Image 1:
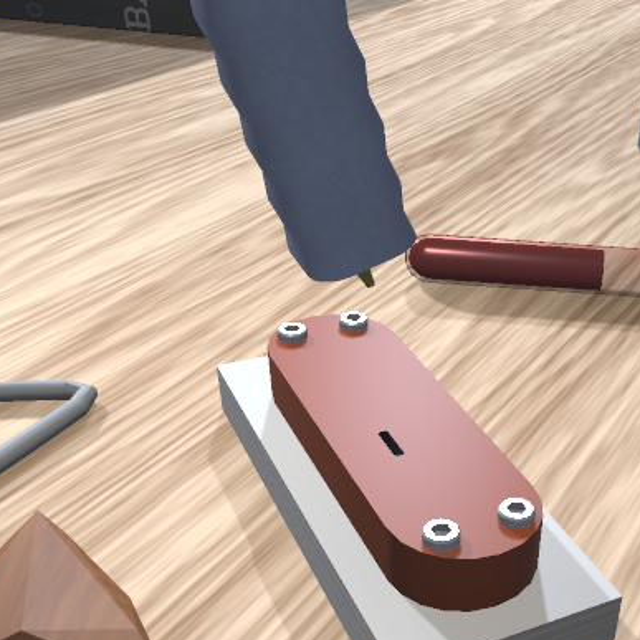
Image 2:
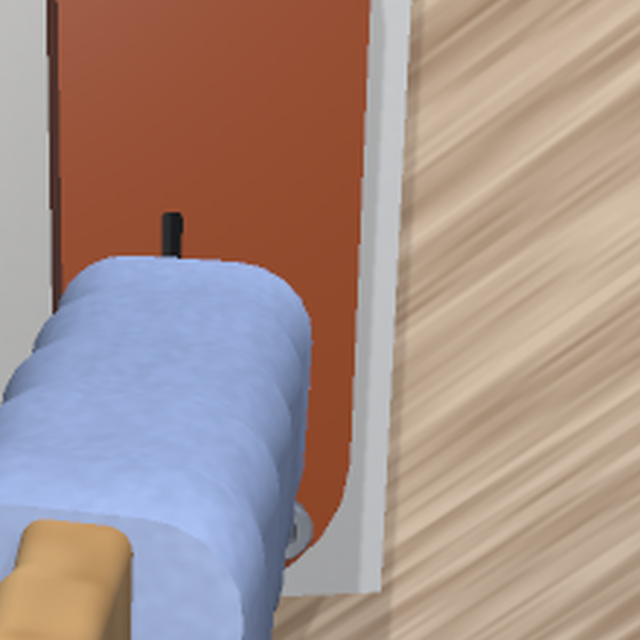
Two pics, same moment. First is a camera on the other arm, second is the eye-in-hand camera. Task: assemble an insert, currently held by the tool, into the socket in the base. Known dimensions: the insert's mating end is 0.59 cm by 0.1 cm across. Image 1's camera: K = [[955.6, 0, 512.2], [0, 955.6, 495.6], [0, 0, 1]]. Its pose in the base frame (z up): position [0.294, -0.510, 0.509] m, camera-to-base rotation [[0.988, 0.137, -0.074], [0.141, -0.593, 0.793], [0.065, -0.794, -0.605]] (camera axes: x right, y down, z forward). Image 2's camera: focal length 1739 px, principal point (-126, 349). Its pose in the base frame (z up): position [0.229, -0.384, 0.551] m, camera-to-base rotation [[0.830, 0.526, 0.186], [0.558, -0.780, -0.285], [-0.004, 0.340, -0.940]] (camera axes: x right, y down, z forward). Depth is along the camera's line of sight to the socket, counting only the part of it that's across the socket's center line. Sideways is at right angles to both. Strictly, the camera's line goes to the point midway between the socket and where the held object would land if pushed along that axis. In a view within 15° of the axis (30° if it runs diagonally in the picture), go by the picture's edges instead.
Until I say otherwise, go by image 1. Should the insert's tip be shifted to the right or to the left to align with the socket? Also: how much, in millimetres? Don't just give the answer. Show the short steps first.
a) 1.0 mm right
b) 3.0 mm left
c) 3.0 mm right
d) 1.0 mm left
Tip at (364, 278), socket at (391, 443)
Gap along the axis ≈ 24.7 mm
Pushed straight in, it lands at (369, 443)
Its miss has a component of 21.6 px to the left
Scale that way ≈ 7.23 px/mm
Offset = 21.6 / 7.23 = 3.0 mm
So: c

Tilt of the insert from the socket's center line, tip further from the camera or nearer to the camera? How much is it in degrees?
further, 6°

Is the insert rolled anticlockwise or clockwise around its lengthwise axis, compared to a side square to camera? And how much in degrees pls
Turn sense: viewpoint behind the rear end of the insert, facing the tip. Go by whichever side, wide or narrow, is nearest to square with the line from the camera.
anticlockwise, 11°

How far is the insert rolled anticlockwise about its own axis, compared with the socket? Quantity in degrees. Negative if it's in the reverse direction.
-2
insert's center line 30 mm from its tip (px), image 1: (276, 27)
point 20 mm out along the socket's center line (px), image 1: (389, 313)
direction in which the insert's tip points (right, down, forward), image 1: [0.19, 0.69, 0.70]
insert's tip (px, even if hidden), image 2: (191, 362)
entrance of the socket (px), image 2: (171, 255)
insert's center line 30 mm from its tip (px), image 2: (100, 607)
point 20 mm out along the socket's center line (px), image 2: (223, 351)
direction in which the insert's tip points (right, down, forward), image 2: [0.29, -0.34, 0.90]
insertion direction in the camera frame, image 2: [0.00, -0.34, 0.94]
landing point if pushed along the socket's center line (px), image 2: (132, 241)
